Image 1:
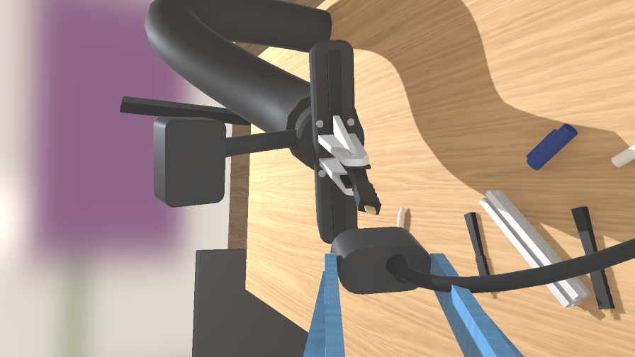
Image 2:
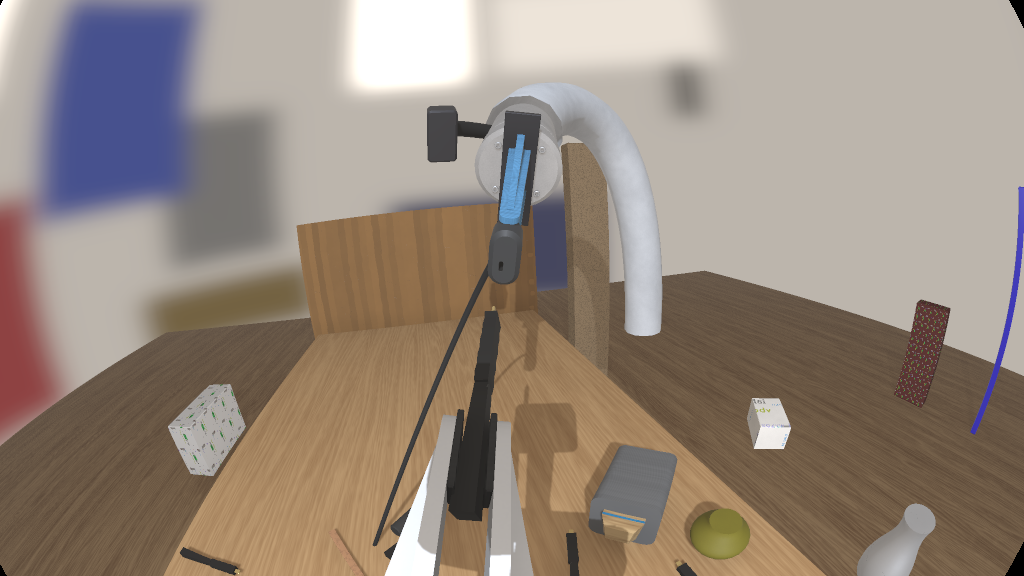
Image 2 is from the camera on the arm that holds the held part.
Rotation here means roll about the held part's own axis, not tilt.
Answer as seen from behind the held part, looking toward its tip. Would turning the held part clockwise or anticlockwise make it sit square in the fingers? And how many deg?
Clockwise, 15°
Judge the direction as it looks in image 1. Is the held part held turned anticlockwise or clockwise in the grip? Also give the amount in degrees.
Clockwise, 15°
